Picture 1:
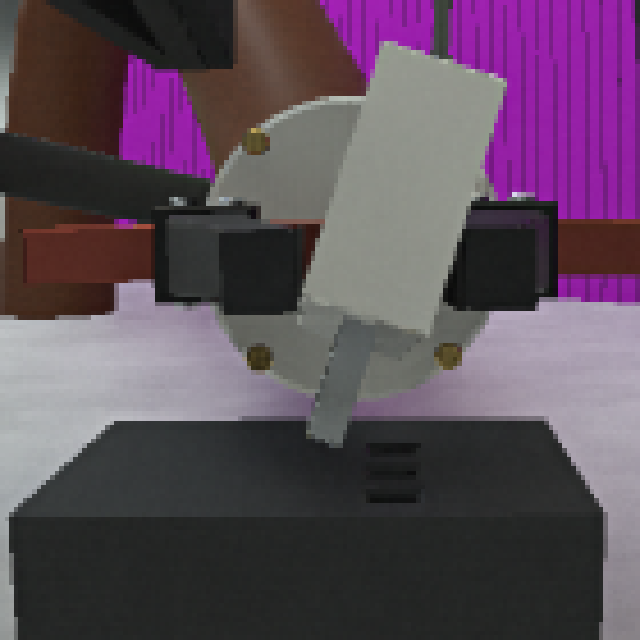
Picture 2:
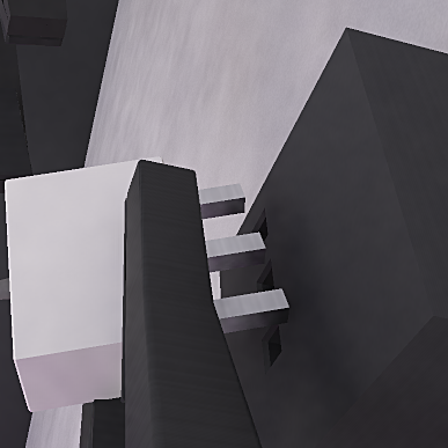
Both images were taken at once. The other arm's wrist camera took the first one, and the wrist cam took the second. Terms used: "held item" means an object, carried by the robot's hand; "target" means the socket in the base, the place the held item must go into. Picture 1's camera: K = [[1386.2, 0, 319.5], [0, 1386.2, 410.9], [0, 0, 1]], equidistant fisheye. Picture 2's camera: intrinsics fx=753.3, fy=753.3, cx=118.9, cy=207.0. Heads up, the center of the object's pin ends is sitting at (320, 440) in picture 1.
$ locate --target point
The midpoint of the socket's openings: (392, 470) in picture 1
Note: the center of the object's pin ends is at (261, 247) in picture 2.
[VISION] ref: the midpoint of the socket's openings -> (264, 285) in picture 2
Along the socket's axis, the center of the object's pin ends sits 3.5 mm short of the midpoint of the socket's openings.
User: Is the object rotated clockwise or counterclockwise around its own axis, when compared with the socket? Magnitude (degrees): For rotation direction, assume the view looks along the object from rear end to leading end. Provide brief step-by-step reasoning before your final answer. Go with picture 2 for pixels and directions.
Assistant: Across its leading end, its midline runs from (239, 191) to (288, 315)
Matched to the socket, that would run from (239, 188) to (288, 317)
So it's rolled about 3° counterclockwise
So: Counterclockwise, 3°
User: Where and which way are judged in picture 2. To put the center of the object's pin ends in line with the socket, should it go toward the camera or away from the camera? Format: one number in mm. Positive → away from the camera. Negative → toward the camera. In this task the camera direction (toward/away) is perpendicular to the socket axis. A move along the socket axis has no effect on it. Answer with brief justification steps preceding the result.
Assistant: Picture 2: leading end at (261, 247), socket at (264, 285)
Picture 1: leading end at (320, 440), socket at (392, 470)
Let g be the gap along the axis, d the offset away from picture 2's camera, and s the offset downward in picture 2
s ≈ -5.9 mm
In picture 2 it looks 1.6 mm out along the axis: 0.94 g + 0.33 d + 0.01 s = 1.6
In picture 1 it looks -7.8 mm across the axis (right is positive): 0.72 d + 0.69 s = -7.8
Solving: g = 3.6 mm, d = -5.2 mm
So: 5.2
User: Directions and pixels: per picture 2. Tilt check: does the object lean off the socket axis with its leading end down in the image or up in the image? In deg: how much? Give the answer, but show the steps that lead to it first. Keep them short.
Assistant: Leading end at (261, 247)
30 mm back along its center line: (75, 277)
If it were straight, that would be at (78, 208)
The difference has a component of 69.0 px down in the image
At about 6.43 px/mm, that's 69.0 / 6.43 = 10.7 mm
Its rear end leans asin(10.7 / 30) = 21° that way, so its leading end points up in the image
So: Up, 21°
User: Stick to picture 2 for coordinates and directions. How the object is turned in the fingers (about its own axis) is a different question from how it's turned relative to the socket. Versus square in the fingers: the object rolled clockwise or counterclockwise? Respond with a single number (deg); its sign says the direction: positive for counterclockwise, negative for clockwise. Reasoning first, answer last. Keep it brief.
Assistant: Across its leading end, its midline runs from (239, 191) to (288, 315)
Square in the fingers, that would run from (239, 189) to (288, 316)
So it's rolled about 1° counterclockwise
So: 1
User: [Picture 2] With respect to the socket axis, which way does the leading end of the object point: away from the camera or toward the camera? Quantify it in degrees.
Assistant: Toward, 5°
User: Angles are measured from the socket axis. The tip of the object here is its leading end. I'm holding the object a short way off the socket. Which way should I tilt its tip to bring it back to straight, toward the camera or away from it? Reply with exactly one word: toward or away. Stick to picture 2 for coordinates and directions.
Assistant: away
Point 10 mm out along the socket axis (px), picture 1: (391, 380)
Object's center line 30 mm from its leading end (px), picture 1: (403, 182)
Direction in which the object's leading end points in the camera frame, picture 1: [-0.30, 0.95, -0.03]
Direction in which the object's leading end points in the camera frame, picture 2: [0.99, -0.15, 0.05]
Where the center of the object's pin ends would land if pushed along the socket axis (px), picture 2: (282, 252)
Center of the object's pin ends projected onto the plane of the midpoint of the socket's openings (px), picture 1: (321, 472)
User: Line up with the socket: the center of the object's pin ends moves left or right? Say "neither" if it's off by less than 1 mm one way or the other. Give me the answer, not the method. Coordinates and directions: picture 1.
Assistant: Right
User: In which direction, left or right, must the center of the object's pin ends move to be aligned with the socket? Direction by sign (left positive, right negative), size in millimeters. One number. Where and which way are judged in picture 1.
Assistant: -7.8
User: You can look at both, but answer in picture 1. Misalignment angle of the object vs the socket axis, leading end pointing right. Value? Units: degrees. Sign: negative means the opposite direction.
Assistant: -18
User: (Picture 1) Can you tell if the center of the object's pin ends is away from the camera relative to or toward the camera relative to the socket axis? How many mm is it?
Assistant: Toward, 0.5 mm
